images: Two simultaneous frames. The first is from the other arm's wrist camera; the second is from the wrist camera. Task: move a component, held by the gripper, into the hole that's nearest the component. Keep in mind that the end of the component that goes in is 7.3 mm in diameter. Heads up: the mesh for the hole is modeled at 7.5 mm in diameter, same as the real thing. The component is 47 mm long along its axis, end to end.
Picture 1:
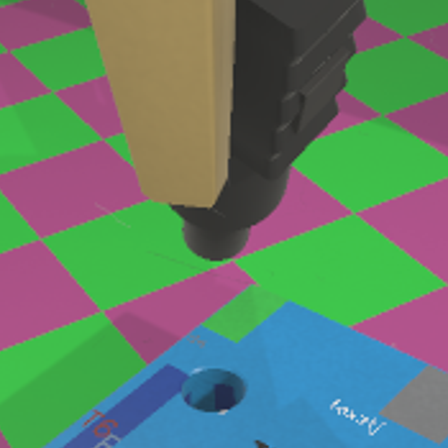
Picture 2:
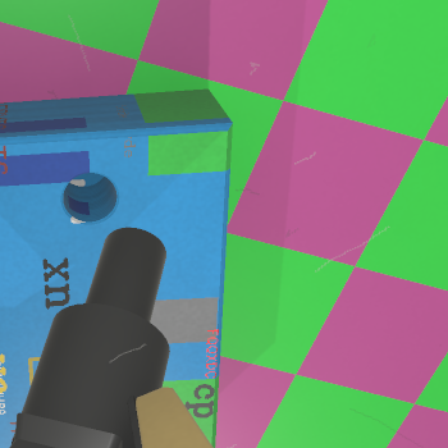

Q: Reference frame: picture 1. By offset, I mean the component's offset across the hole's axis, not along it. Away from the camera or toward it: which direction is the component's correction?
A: Toward the camera.

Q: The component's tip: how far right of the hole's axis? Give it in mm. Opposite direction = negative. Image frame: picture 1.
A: +1.1

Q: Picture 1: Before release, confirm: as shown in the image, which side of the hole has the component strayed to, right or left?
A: Right

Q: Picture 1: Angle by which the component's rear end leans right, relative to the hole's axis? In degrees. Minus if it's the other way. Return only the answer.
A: +4

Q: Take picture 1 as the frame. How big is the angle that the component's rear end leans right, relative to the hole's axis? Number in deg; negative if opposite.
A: +4

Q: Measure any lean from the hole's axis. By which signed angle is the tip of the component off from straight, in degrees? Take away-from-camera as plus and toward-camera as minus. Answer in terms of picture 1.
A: +29°

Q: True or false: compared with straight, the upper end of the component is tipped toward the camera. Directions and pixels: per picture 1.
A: True
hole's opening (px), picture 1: [213, 388]
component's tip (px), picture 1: [215, 232]
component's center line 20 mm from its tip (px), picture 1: [227, 136]
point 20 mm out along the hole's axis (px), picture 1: [205, 248]
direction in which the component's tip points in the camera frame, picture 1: [0.03, 0.36, 0.93]
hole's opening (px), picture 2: [90, 198]
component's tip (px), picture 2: [135, 247]
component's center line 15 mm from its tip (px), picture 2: [105, 355]
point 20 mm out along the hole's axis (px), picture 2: [101, 268]
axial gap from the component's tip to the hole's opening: 19.0 mm
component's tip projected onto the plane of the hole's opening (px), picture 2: [119, 183]
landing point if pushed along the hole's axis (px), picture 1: [221, 362]
